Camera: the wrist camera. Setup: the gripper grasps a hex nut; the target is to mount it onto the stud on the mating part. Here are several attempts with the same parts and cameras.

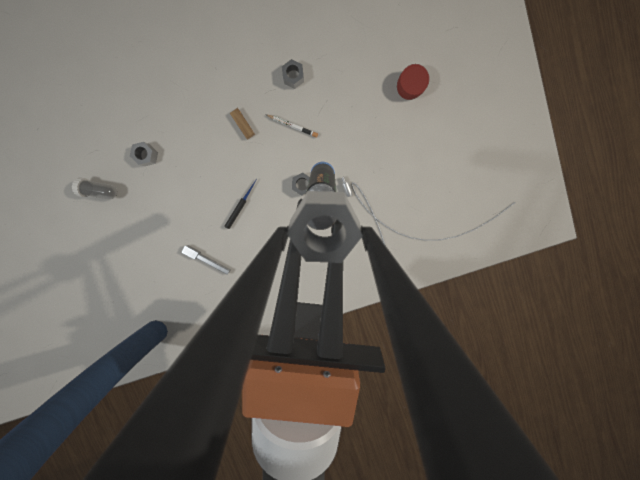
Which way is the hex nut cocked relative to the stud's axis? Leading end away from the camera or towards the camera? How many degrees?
2 deg towards

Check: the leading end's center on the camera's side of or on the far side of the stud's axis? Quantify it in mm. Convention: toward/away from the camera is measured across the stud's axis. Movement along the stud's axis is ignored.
0.2 mm to the camera's side
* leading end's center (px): (324, 219)
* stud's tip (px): (320, 215)

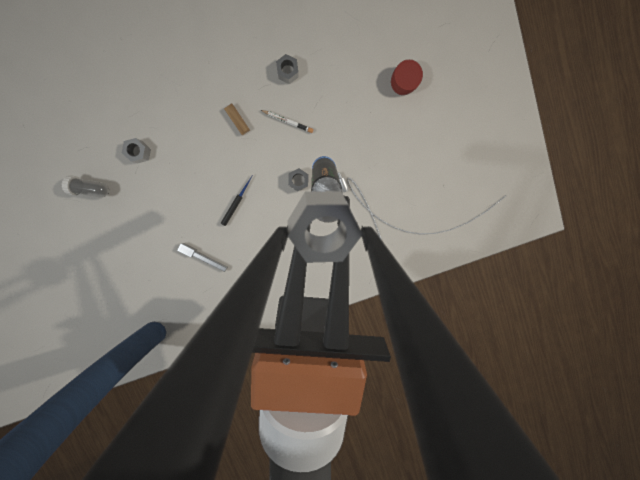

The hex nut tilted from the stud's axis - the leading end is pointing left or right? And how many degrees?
5 deg left

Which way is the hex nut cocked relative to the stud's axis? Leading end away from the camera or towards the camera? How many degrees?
4 deg towards

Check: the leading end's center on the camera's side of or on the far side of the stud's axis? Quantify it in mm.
2.0 mm to the far side
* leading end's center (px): (322, 219)
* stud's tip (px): (328, 207)

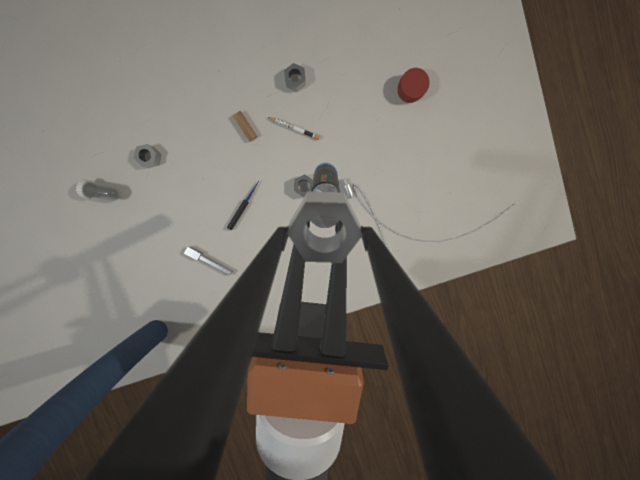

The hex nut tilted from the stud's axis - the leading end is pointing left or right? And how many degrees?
0 deg

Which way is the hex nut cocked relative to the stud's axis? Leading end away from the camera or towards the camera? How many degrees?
0 deg

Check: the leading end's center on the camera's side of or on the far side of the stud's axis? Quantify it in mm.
0.0 mm
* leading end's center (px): (324, 220)
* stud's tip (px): (325, 213)

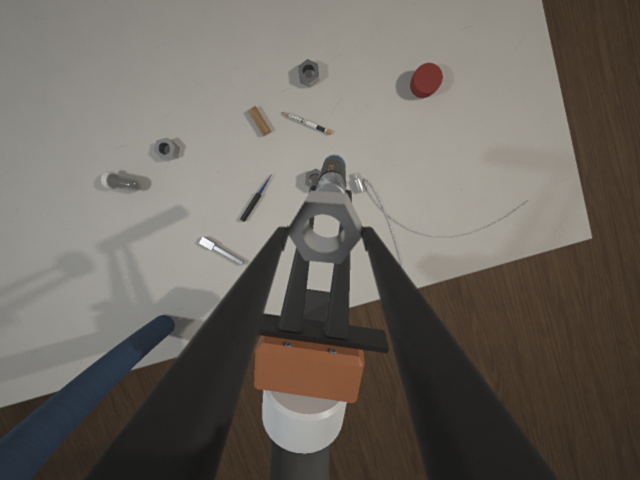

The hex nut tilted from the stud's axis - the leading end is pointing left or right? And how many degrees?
4 deg right

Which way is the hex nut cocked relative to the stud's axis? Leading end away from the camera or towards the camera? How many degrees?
1 deg towards

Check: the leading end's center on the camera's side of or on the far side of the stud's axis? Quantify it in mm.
3.8 mm to the far side
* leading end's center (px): (327, 220)
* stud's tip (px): (329, 199)

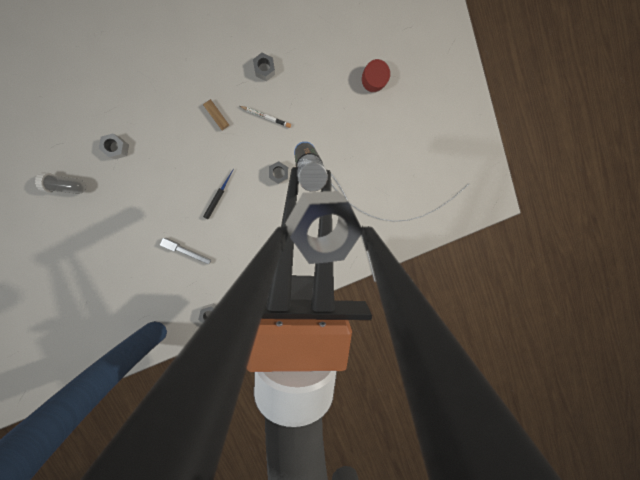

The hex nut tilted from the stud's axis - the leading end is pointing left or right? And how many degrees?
7 deg left

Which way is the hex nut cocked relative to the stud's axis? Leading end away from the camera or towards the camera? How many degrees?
3 deg towards

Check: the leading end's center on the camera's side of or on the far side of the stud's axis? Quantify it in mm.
12.3 mm to the far side
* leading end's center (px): (319, 220)
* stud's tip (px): (313, 177)

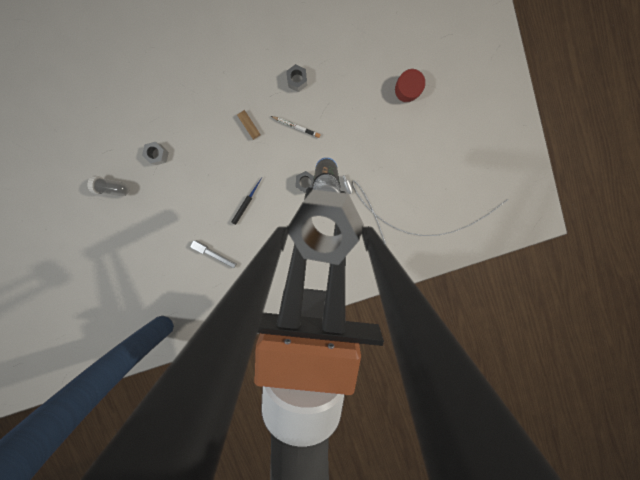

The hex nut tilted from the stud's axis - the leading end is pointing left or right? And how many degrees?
15 deg right

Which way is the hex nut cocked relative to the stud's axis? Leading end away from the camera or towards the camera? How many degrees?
5 deg towards

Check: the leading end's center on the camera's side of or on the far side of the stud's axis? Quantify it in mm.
0.1 mm to the far side
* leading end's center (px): (329, 219)
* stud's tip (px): (326, 200)

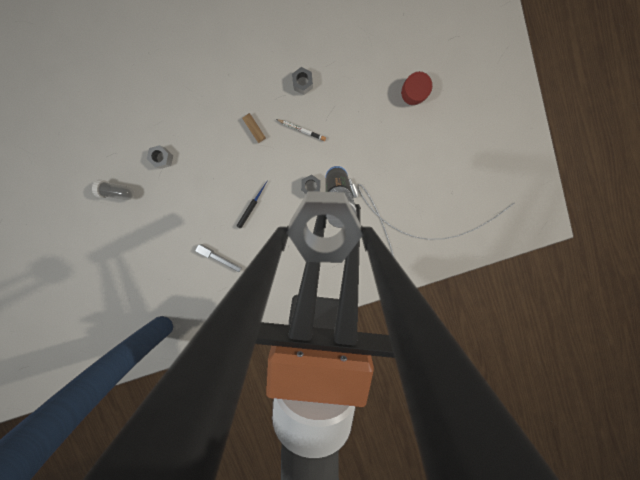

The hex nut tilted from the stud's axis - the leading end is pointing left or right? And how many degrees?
0 deg

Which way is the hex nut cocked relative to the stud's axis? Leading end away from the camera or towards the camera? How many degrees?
1 deg away

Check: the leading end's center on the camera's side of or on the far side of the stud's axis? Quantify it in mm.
7.9 mm to the camera's side
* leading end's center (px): (324, 220)
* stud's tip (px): (341, 214)

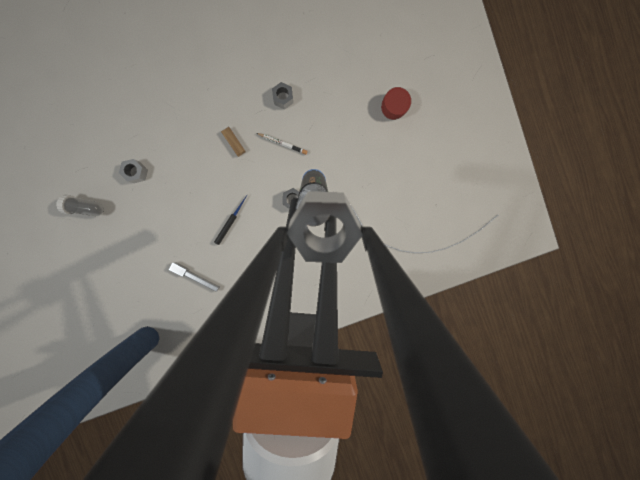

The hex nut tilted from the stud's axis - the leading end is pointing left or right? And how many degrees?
3 deg right

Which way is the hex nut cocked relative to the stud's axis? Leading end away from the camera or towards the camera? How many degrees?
4 deg towards

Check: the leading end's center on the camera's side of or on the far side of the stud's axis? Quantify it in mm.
3.2 mm to the far side
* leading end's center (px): (324, 220)
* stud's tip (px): (313, 210)
